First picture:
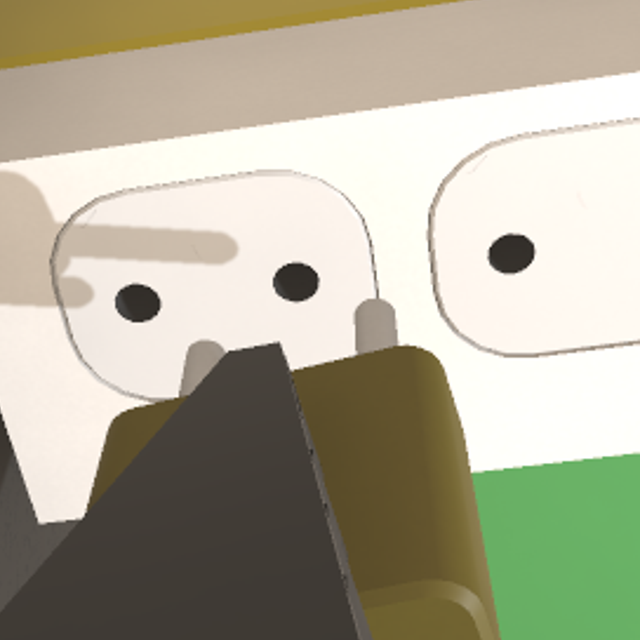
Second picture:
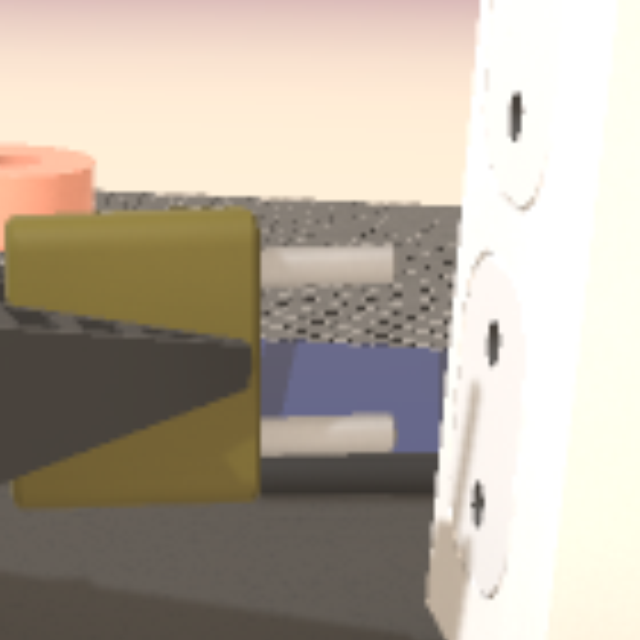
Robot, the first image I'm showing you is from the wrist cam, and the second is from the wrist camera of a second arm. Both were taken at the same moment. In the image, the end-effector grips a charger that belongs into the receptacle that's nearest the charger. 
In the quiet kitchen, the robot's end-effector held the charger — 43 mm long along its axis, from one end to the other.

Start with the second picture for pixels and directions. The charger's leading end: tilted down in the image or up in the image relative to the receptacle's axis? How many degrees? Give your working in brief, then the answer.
Leading end at (394, 348)
10 mm back along its center line: (304, 351)
If it were straight, that would be at (304, 348)
The difference has a component of 3.6 px down in the image
At about 8.97 px/mm, that's 3.6 / 8.97 = 0.4 mm
Its back end leans asin(0.4 / 10) = 2° that way, so its leading end points up in the image
So: Up, 2°
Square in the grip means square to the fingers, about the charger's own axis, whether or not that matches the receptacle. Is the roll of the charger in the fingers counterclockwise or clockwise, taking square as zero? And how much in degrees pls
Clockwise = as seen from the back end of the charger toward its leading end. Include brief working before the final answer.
Across its leading end, its midline runs from (393, 451) to (394, 244)
Square in the fingers, that would run from (392, 449) to (396, 245)
So it's rolled about 4° counterclockwise
So: Counterclockwise, 4°
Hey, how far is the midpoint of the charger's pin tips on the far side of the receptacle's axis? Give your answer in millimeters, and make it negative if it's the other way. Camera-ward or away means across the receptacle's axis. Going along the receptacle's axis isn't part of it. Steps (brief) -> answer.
The second picture: leading end at (394, 348), receptacle at (485, 424)
The first picture: leading end at (289, 333), receptacle at (216, 292)
Let g be the gap along the axis, d the offset away from the second picture's camera, and s the offset downward in the second picture
s ≈ -8.5 mm
In the second picture it looks 10.0 mm out along the axis: 0.97 g + 0.24 d = 10.0
In the first picture it looks 3.6 mm out along the axis: 0.55 g - 0.71 d + 0.43 s = 3.6
Solving: g = 10.8 mm, d = -1.9 mm
So: -1.9
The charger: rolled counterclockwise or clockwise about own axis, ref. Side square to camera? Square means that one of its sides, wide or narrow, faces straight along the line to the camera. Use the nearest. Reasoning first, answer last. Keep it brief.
Across its leading end, its midline runs from (393, 451) to (394, 244)
Square to the camera, that would run from (396, 452) to (392, 244)
So it's rolled about 7° clockwise
So: Clockwise
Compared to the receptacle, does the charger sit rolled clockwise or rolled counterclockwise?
Counterclockwise
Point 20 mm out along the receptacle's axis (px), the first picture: (206, 403)
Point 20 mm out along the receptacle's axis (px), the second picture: (306, 424)
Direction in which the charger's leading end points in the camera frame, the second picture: [1.00, -0.03, -0.05]
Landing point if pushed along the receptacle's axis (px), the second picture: (491, 349)
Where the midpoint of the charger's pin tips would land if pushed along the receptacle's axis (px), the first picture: (288, 278)
